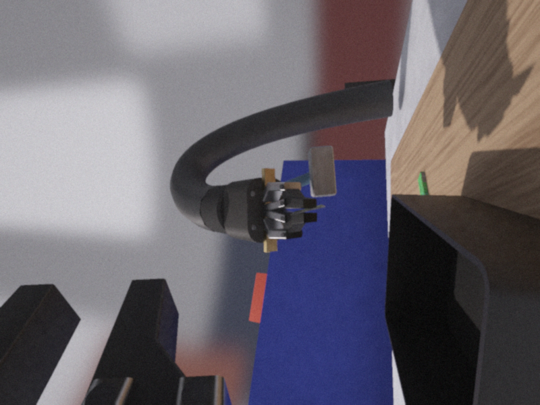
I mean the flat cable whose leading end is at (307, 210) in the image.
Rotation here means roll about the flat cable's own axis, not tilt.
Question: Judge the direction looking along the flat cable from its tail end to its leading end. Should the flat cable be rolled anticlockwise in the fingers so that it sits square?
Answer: yes
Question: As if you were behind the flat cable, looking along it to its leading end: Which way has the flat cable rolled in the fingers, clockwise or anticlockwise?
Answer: clockwise
